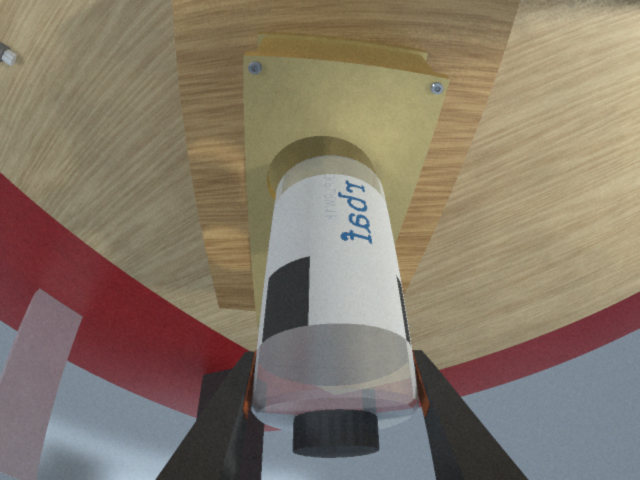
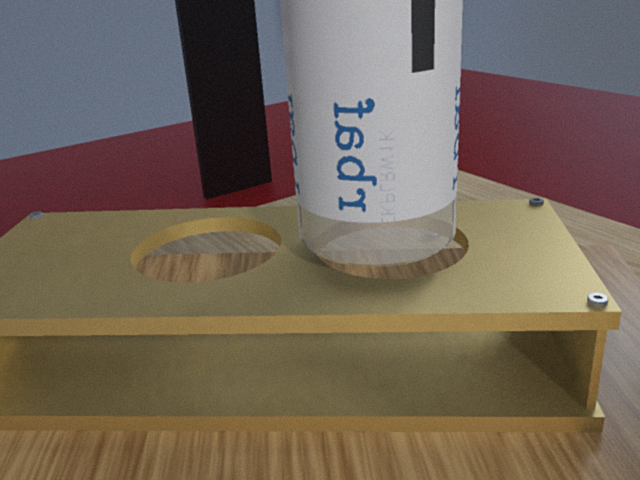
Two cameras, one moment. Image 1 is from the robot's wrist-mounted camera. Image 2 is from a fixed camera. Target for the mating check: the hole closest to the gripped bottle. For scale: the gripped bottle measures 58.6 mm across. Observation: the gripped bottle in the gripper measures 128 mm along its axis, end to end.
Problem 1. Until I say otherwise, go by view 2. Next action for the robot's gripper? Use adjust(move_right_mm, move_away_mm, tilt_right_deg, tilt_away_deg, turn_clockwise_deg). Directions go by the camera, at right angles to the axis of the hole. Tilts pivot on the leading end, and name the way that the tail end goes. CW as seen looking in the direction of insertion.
adjust(5.3, 5.2, 0, 0, 0)
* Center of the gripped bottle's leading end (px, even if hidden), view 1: [329, 198]
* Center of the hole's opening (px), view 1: [321, 182]
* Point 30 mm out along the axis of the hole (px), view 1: [321, 220]
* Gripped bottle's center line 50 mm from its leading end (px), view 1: [332, 271]
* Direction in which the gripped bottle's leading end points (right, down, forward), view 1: [0.00, -0.73, 0.68]
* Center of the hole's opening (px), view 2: [390, 242]
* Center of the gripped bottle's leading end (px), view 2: [376, 233]
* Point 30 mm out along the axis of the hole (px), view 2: [389, 169]
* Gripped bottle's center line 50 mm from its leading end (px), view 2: [373, 103]
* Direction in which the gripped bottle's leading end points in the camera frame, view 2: [0.06, 0.91, 0.42]
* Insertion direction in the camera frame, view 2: [0.06, 0.91, 0.42]
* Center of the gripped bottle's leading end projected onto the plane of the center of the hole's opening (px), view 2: [377, 248]
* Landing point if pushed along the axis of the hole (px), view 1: [329, 191]
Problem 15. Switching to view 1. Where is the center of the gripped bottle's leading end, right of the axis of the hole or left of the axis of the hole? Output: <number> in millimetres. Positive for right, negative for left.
4.5
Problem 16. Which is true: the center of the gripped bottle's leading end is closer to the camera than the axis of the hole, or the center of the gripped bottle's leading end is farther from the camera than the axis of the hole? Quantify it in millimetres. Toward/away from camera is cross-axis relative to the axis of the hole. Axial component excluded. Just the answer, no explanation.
Farther, 6.0 mm
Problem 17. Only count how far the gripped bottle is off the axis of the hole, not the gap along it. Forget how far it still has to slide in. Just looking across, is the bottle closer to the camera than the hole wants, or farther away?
farther away
